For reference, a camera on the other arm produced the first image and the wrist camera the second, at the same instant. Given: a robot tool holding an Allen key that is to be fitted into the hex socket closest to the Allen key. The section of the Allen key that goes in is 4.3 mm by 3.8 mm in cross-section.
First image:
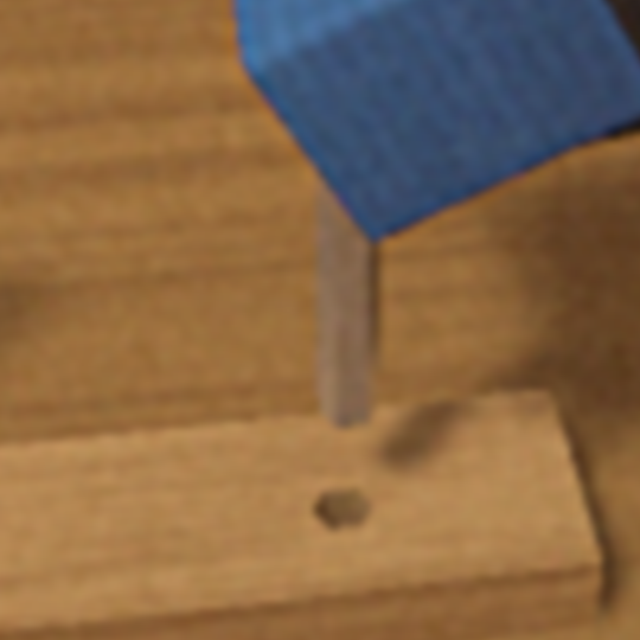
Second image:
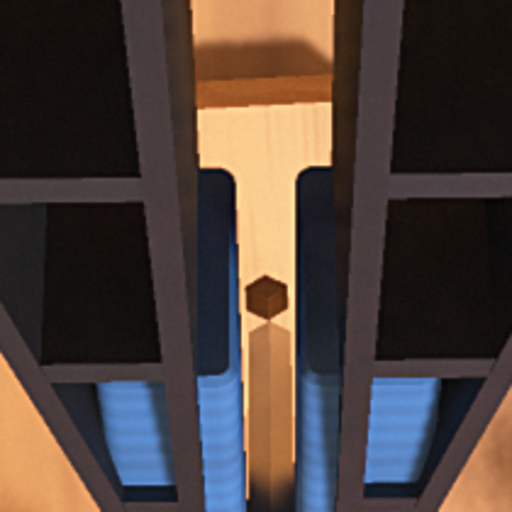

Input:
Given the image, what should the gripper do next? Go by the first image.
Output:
Turn the Allen key 2.4° anticlockwise, as seen from its back end. Then slide it straight in.
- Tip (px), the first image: (348, 411)
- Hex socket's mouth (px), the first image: (342, 509)
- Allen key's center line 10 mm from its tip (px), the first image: (348, 308)
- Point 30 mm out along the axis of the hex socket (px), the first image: (343, 200)
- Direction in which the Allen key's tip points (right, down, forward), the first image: [-0.01, 0.78, 0.62]
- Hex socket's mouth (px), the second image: (266, 297)
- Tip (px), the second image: (270, 341)
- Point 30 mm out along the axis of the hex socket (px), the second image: (268, 449)
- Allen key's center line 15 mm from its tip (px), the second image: (270, 419)
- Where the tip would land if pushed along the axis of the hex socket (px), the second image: (269, 293)
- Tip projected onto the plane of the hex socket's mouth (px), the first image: (348, 511)
